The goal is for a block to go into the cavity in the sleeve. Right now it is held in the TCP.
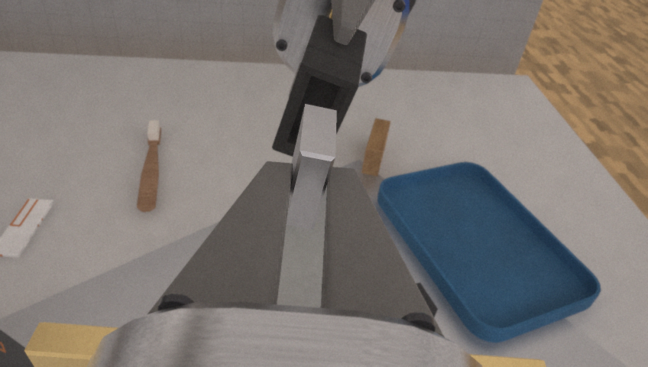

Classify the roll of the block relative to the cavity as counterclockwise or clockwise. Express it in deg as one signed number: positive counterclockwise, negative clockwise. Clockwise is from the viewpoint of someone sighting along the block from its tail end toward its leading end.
6

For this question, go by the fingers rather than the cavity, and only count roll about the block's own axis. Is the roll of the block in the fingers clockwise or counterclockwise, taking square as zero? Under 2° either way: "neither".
clockwise

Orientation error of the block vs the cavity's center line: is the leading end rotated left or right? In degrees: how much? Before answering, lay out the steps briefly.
Leading end at (311, 143)
20 mm back along its center line: (307, 190)
If it were straight, that would be at (298, 192)
The difference has a component of 7.9 px right
At about 3.99 px/mm, that's 7.9 / 3.99 = 2.0 mm
Its tail end leans asin(2.0 / 20) = 6° that way, so its leading end points left
So: 6° left

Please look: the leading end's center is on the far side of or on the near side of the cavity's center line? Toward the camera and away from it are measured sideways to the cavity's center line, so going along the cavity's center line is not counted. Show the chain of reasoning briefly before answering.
Leading end at (311, 143), cavity at (312, 119)
Gap along the axis ≈ 13.7 mm
Pushed straight in, it lands at (318, 114)
Its miss has a component of 6.3 px to the near side
Scale that way ≈ 2.68 px/mm
Offset = 6.3 / 2.68 = 2.4 mm
So: near side

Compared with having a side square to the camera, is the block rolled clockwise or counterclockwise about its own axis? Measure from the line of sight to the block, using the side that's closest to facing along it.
clockwise
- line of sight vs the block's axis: 37°
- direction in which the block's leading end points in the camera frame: [0.03, -0.66, 0.75]
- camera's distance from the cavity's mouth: 14.9 cm
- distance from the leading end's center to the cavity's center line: 2.8 mm
